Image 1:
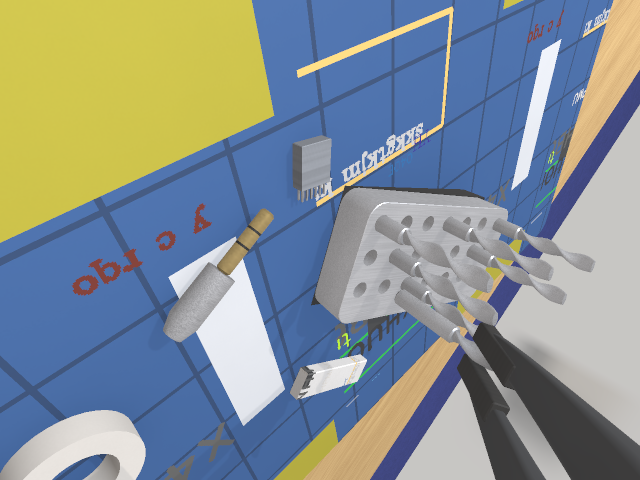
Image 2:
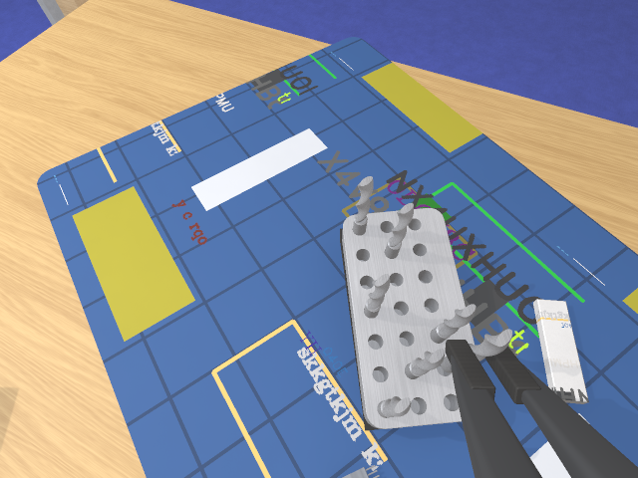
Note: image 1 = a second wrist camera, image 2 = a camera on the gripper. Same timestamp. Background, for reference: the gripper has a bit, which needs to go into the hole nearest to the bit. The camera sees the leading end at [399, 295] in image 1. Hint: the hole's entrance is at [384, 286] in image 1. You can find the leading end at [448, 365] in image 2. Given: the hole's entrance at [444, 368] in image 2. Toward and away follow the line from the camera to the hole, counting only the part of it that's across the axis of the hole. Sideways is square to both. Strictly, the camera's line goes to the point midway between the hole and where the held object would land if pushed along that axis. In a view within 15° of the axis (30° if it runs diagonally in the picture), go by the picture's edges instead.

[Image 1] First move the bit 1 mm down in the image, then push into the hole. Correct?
Yes. It's already straight, so go ahead.
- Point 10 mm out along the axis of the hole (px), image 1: [397, 296]
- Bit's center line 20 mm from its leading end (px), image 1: [429, 317]
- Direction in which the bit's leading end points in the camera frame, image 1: [-0.58, -0.42, 0.70]
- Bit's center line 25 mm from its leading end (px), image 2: [461, 358]
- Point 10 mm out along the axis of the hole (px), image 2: [449, 365]
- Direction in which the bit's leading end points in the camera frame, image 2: [0.03, 0.41, 0.91]
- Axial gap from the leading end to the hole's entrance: 11 mm
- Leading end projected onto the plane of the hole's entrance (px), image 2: [443, 367]
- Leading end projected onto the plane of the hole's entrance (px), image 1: [385, 285]

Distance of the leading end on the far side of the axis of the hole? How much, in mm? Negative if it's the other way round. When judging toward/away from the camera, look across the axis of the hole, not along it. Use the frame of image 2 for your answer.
0
